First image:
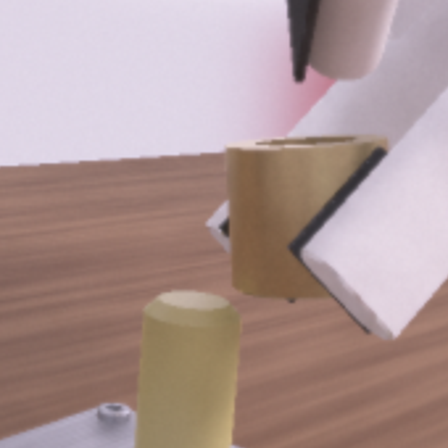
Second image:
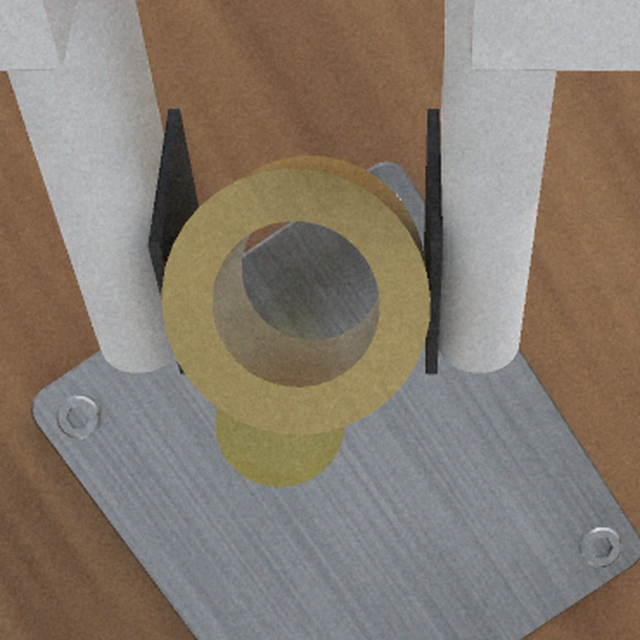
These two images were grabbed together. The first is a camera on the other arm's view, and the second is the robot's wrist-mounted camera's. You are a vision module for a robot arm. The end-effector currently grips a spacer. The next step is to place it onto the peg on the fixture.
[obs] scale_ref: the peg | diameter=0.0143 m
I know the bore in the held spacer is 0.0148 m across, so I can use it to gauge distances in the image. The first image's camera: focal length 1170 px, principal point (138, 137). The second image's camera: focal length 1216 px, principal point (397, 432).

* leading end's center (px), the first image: (312, 283)
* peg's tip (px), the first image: (193, 299)
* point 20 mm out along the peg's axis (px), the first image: (204, 164)
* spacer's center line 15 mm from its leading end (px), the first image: (307, 181)
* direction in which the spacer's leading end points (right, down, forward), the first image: [0.06, 1.00, 0.06]
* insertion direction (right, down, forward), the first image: [-0.07, 0.99, 0.11]
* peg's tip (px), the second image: (279, 427)
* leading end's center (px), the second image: (312, 271)
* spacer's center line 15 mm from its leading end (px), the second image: (301, 294)
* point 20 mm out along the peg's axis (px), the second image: (278, 461)
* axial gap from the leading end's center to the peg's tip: 3 mm
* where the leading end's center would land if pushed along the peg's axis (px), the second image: (311, 270)
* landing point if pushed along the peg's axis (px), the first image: (310, 305)
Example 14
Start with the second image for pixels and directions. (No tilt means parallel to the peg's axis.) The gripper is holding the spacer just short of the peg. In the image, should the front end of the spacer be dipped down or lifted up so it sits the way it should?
down
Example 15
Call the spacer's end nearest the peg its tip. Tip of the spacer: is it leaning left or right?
Right.
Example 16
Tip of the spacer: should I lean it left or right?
Left.
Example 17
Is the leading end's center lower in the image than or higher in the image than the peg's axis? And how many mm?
17 mm higher
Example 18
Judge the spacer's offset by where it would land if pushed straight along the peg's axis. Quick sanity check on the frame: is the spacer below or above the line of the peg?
Above
